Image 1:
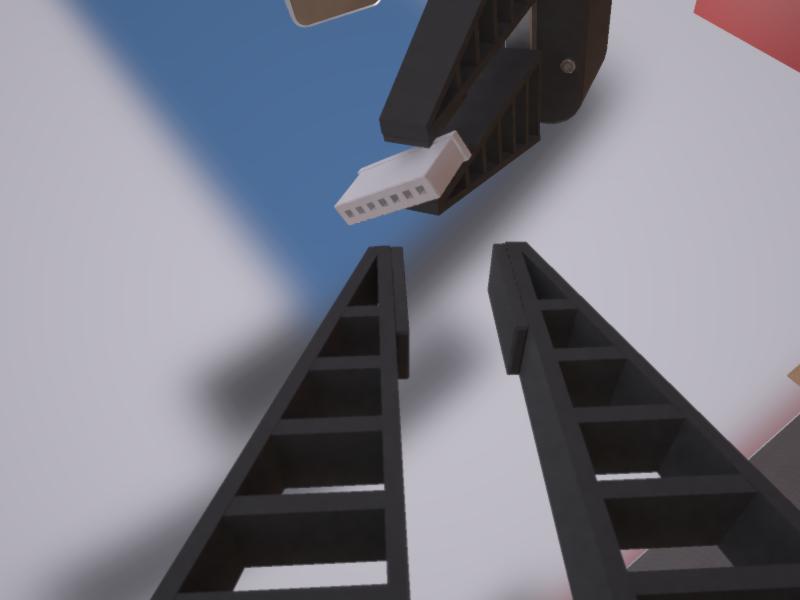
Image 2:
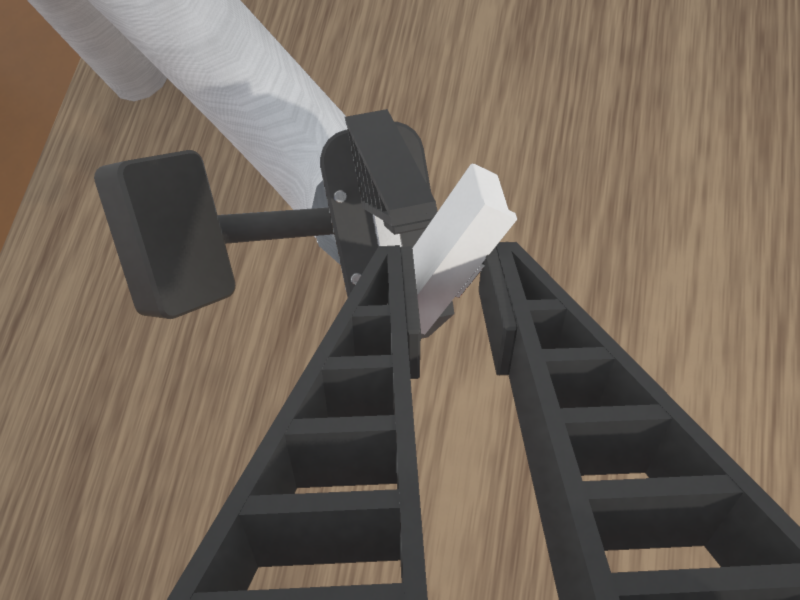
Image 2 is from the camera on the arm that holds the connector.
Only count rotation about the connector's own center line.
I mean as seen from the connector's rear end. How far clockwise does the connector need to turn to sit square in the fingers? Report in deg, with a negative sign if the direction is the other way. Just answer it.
-29
